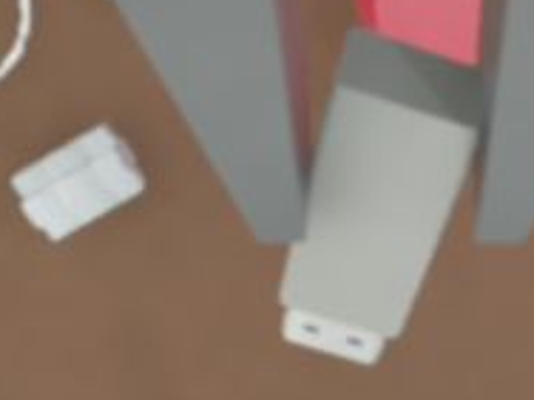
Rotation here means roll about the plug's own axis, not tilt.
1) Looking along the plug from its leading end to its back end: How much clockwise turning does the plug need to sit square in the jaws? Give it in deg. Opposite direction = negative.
+11

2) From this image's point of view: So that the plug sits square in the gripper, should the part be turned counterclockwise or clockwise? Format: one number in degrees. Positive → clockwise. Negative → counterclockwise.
-11
